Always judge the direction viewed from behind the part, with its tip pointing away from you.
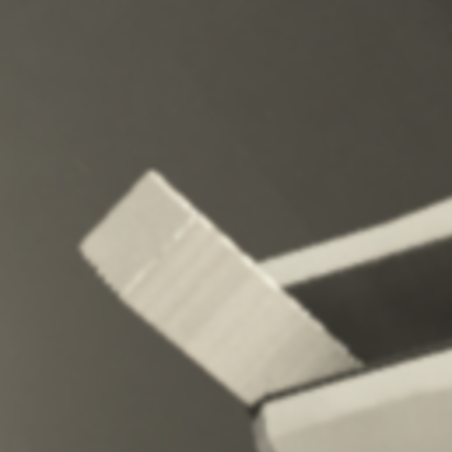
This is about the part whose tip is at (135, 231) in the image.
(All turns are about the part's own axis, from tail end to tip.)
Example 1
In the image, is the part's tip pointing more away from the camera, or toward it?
toward
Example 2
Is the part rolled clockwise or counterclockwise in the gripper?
clockwise
